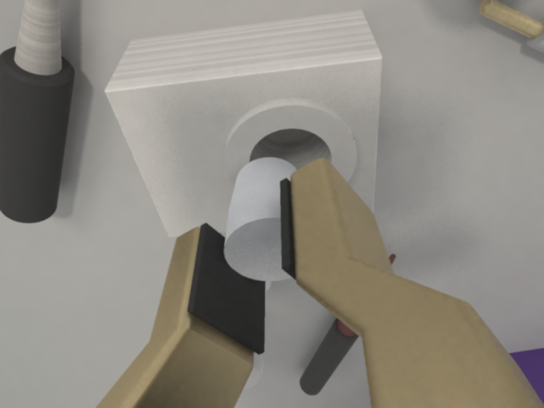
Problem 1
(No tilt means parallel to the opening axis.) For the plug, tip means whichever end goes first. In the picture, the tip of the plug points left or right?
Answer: left

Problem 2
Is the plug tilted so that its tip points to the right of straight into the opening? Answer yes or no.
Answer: no

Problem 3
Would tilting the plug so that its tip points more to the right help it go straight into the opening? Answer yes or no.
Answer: yes

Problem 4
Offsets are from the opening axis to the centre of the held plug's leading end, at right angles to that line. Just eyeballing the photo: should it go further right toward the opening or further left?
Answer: It should go further right.

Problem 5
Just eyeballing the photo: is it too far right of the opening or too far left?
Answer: It's too far left.

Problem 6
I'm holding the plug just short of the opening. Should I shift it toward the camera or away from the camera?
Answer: I should shift it toward the camera.
